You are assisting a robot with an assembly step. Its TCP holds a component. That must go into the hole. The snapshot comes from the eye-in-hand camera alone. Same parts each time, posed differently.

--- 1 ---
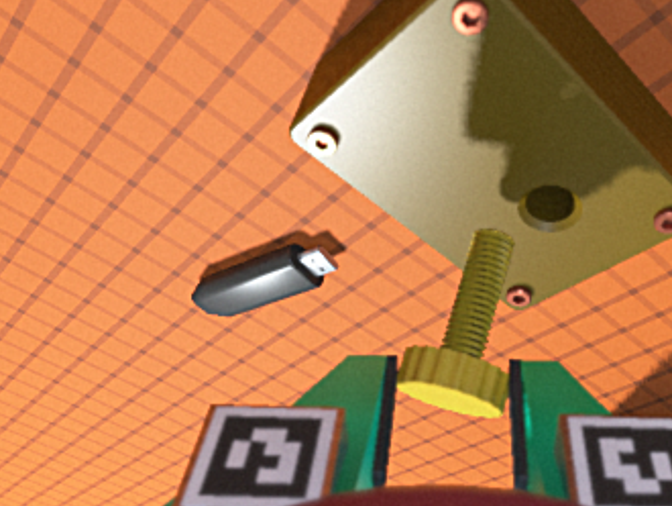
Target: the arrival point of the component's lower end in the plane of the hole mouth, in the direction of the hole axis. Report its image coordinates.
x=498, y=206

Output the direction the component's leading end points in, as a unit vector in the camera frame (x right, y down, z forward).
[0.27, -0.91, 0.31]

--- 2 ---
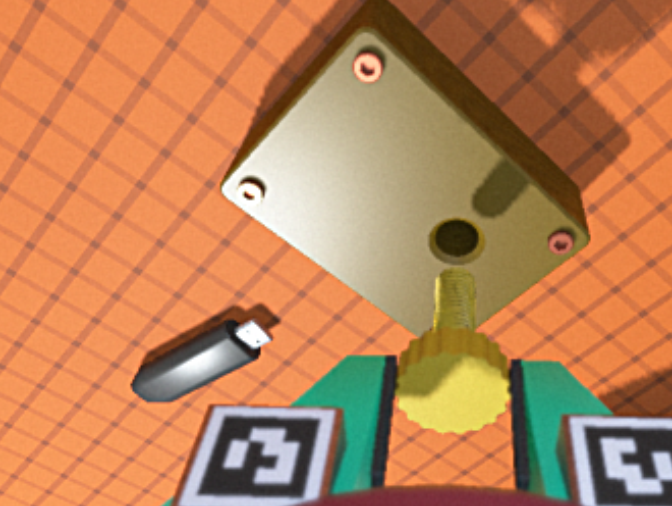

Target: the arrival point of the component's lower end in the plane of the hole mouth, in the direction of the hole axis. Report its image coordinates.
x=456, y=242

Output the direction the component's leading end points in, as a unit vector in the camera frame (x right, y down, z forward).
[0.01, -0.62, 0.78]

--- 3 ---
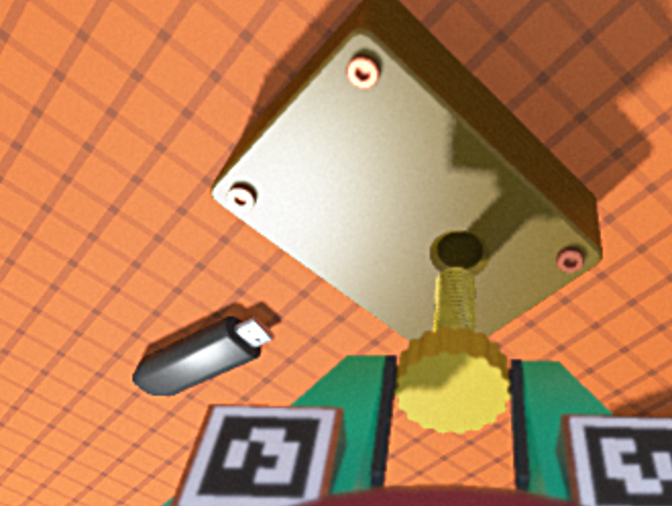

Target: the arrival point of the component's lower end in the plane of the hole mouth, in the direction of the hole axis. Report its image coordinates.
x=457, y=266

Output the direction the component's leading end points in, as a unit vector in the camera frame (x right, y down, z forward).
[0.01, -0.62, 0.78]

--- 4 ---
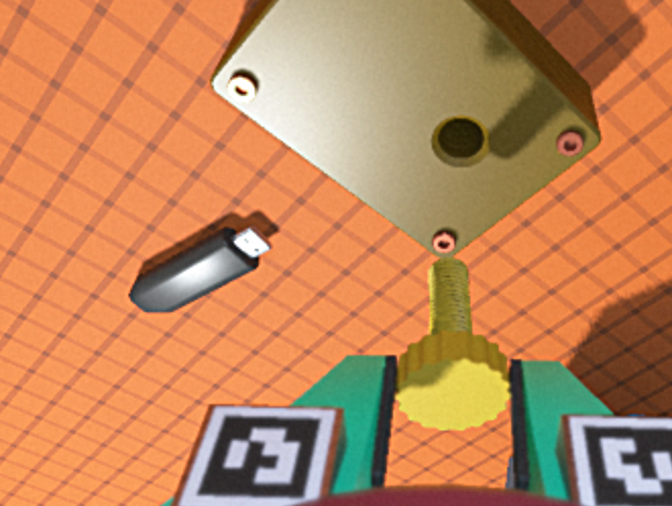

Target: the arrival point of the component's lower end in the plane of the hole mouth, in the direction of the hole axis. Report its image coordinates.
x=451, y=201

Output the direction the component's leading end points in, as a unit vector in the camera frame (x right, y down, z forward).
[-0.04, -0.70, 0.71]

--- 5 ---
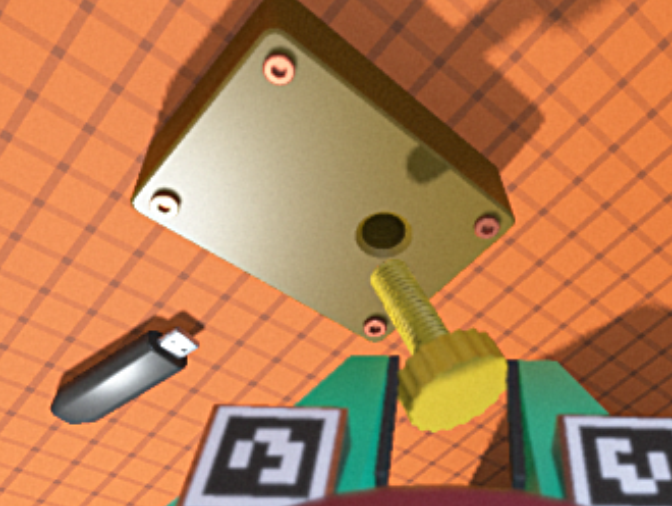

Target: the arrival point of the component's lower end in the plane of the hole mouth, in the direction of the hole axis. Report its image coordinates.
x=382, y=220

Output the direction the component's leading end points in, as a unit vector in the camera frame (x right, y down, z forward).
[-0.46, -0.67, 0.58]

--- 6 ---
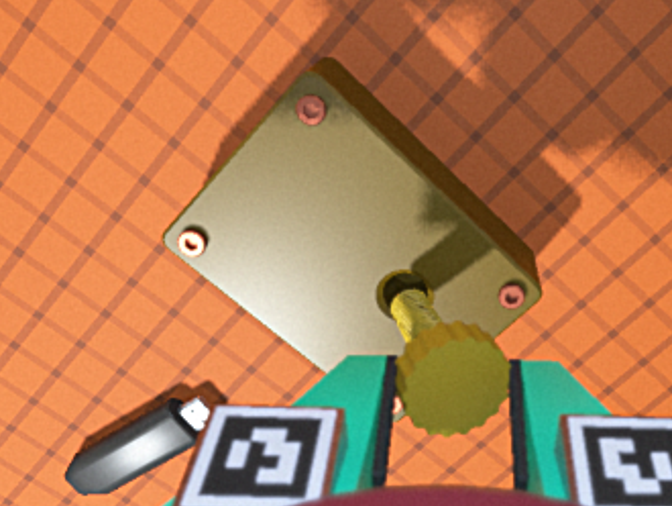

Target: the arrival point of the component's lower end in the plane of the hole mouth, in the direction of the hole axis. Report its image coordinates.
x=411, y=293

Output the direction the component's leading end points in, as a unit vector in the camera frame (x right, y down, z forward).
[-0.33, -0.43, 0.84]
